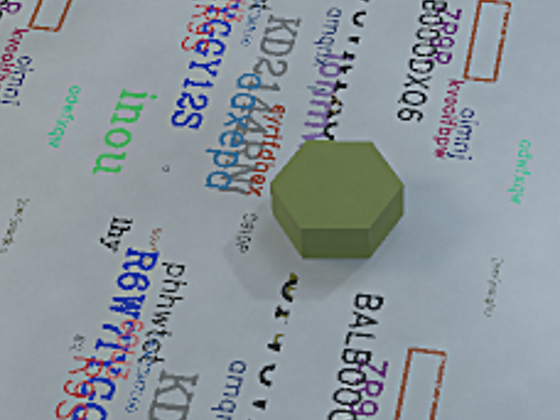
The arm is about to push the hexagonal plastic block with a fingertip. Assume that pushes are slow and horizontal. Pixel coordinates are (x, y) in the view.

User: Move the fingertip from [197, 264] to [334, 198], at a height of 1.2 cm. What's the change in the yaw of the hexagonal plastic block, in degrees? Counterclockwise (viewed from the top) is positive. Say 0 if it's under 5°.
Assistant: 0
